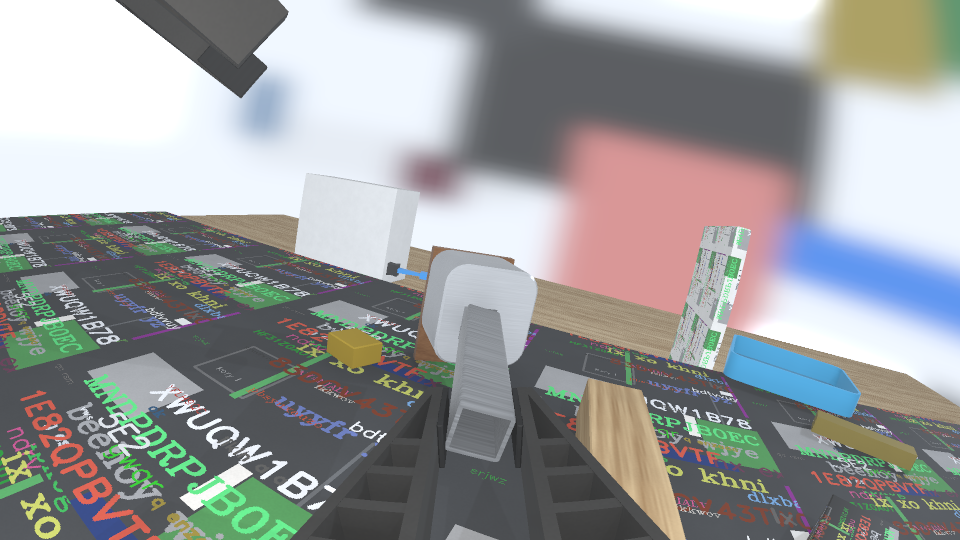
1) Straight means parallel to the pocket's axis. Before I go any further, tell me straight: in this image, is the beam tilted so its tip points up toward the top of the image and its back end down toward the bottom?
No
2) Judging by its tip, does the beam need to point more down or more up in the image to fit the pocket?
up
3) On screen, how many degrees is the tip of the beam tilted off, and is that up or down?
2.2°, down
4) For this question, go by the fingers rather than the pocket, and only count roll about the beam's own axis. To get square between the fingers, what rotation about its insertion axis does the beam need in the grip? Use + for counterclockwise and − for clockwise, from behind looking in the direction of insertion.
17.5°
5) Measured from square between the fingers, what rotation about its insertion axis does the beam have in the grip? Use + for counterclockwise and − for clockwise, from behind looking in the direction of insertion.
-17.5°
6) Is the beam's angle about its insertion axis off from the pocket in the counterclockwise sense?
No.
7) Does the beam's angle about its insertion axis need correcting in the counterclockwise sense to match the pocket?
Yes.
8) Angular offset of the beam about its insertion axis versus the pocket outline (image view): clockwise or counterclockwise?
clockwise
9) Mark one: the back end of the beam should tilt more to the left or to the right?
right
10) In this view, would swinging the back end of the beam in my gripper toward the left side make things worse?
Yes
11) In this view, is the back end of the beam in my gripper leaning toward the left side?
Yes
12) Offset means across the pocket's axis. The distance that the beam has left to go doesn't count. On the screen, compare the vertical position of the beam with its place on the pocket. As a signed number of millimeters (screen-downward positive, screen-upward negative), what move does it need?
+2 mm
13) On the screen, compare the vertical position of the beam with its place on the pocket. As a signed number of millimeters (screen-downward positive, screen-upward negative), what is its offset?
-2 mm
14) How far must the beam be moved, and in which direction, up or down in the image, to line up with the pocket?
2 mm down
